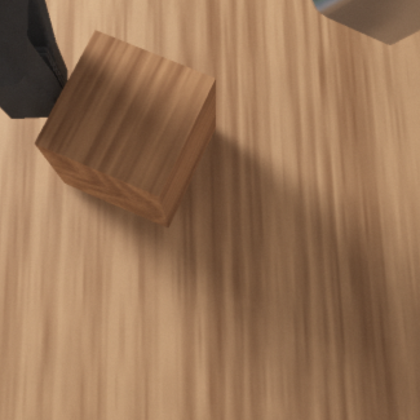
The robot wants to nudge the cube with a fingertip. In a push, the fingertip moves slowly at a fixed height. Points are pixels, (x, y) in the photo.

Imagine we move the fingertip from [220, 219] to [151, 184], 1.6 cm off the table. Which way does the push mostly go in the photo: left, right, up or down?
left

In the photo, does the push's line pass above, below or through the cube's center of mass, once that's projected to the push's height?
Below it

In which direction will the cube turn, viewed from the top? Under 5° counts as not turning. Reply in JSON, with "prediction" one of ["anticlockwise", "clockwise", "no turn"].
{"prediction": "clockwise"}
